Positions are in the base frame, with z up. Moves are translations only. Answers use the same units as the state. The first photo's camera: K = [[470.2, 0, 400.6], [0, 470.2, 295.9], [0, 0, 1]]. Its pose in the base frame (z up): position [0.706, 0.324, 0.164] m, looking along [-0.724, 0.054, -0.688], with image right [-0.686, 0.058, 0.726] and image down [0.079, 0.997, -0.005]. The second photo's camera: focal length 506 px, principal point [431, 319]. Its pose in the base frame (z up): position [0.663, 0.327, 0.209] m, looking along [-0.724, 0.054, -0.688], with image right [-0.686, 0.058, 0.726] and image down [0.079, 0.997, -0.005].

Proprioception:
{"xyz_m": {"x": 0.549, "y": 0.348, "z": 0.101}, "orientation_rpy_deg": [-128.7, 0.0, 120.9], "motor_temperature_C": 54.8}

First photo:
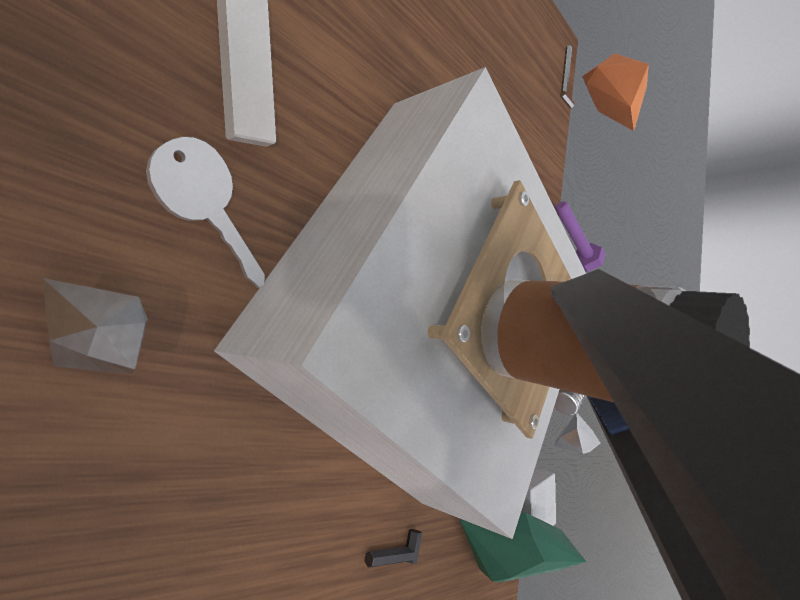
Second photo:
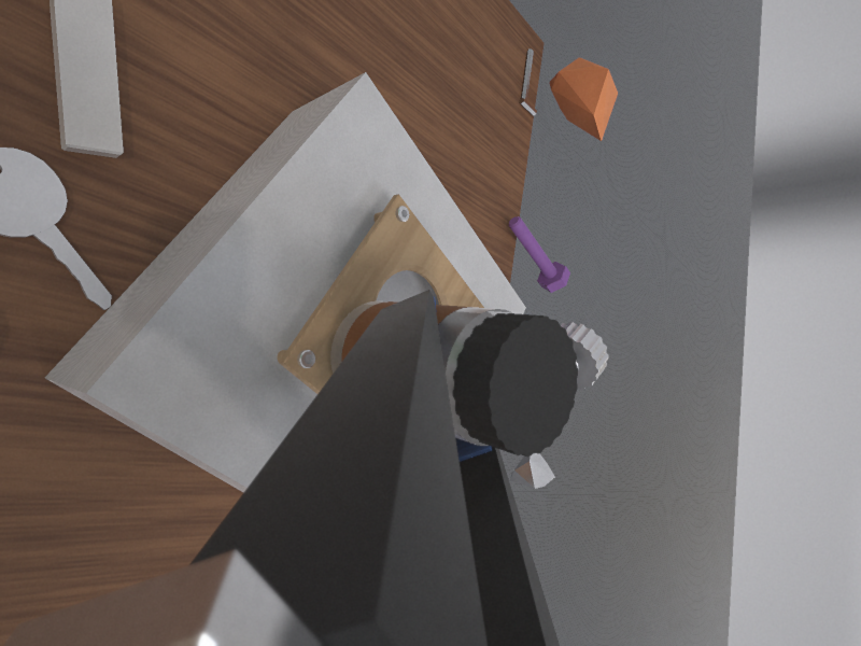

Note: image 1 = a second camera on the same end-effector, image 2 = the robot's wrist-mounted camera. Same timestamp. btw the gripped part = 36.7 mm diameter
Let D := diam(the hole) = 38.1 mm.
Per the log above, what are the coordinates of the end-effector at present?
{"x": 0.549, "y": 0.348, "z": 0.101}
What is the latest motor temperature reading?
54.8 C
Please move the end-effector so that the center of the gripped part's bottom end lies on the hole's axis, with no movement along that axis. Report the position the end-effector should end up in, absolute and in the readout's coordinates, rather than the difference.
{"x": 0.525, "y": 0.338, "z": 0.101}
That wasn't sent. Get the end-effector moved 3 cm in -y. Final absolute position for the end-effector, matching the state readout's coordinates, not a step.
{"x": 0.549, "y": 0.318, "z": 0.101}
